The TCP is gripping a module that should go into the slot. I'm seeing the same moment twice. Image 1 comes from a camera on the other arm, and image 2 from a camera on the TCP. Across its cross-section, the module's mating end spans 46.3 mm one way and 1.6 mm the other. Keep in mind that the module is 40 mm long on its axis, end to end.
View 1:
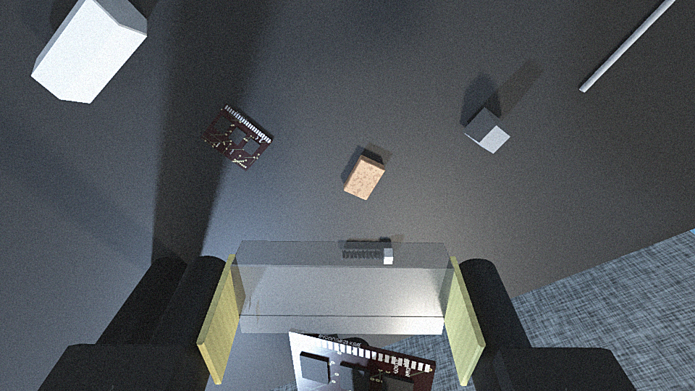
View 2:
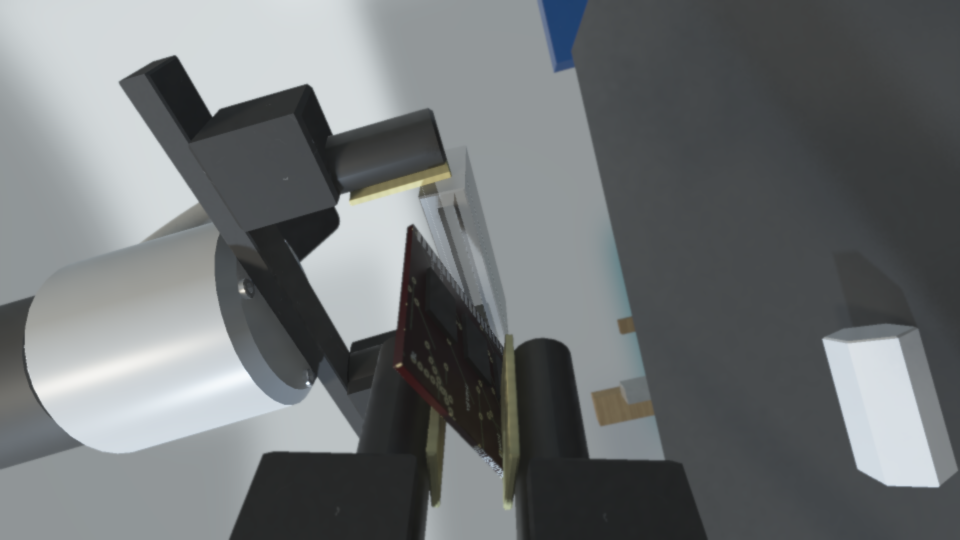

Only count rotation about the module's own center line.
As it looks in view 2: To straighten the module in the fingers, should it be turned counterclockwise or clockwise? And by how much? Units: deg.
clockwise, 30 deg
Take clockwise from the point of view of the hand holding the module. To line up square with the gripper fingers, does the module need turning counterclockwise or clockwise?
clockwise
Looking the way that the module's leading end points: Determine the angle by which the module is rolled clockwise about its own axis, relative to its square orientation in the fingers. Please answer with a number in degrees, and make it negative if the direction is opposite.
-30
